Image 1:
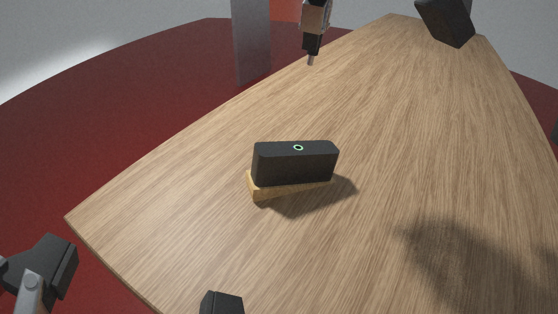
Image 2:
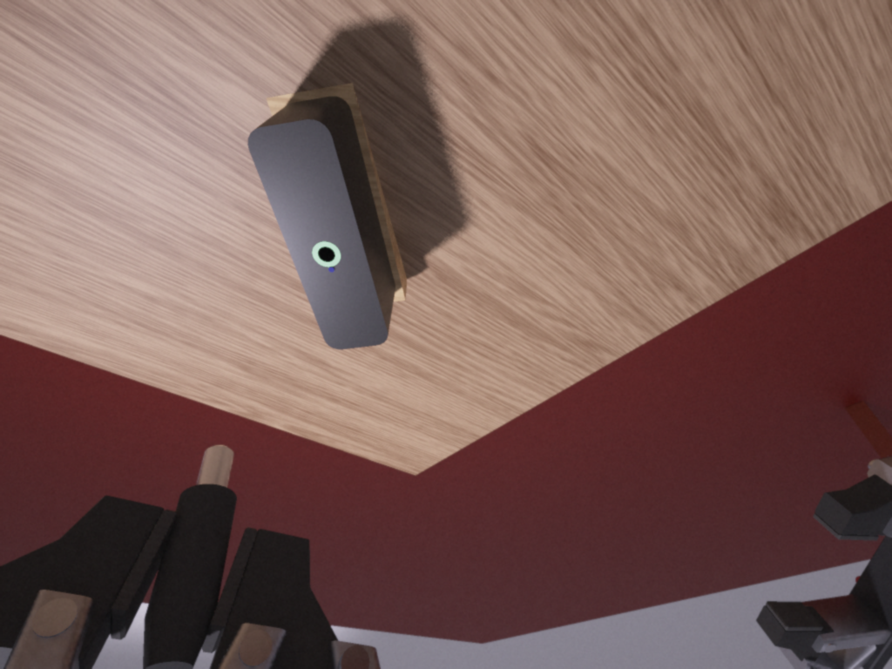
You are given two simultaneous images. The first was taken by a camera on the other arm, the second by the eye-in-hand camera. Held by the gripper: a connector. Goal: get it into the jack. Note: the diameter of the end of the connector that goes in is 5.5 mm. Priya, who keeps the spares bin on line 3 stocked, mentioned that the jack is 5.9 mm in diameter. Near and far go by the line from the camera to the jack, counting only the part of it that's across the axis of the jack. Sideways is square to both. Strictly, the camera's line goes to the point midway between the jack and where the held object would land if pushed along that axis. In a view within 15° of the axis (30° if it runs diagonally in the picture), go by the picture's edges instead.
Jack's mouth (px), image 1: (298, 147)
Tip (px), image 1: (309, 65)
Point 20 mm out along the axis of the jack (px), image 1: (302, 129)
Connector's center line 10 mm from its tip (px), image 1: (311, 54)
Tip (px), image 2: (220, 450)
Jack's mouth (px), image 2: (326, 254)
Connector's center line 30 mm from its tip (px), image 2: (182, 608)
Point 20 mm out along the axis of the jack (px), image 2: (313, 285)
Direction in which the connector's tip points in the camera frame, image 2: [-0.18, -0.62, 0.76]
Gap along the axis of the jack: 7.91 cm
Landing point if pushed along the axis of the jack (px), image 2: (310, 264)
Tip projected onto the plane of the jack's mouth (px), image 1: (292, 143)
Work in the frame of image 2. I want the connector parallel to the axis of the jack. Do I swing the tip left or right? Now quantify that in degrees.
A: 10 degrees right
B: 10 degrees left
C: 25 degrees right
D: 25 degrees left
A
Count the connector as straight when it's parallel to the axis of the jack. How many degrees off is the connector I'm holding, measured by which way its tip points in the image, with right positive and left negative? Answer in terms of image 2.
-10°
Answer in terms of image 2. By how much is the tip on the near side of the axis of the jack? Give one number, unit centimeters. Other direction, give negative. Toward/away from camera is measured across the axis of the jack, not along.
-0.65
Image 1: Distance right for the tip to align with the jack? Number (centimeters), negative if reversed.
+0.57
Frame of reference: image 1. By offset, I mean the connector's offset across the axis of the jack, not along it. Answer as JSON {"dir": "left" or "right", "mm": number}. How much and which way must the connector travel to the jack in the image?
{"dir": "right", "mm": 5.7}
